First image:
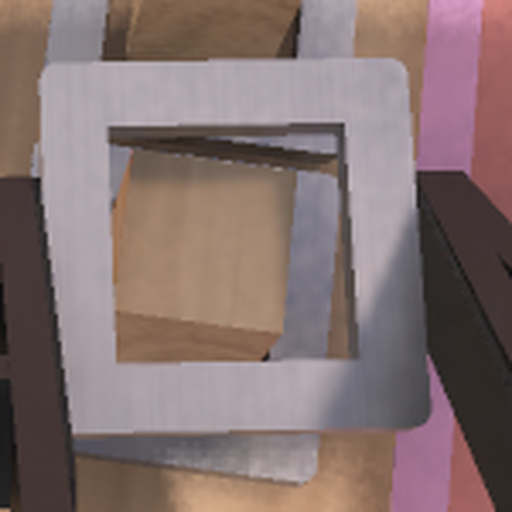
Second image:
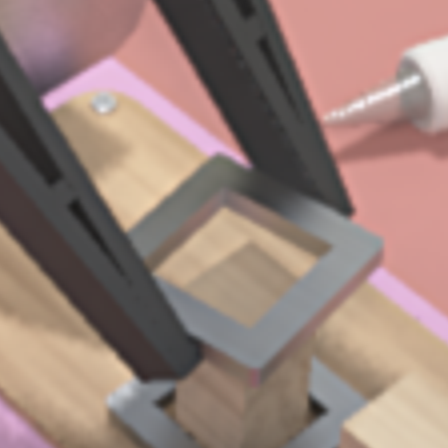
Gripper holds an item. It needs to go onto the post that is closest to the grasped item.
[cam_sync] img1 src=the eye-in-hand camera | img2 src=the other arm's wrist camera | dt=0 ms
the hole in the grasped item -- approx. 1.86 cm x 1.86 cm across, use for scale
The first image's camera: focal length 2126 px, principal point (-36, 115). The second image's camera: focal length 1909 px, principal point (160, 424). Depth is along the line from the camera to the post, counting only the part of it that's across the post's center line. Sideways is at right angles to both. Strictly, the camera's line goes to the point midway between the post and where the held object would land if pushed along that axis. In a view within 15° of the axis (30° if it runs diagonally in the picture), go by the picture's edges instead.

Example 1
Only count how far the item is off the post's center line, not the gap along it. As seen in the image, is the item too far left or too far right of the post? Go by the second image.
Too far left

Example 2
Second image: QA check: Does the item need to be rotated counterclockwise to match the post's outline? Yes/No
No
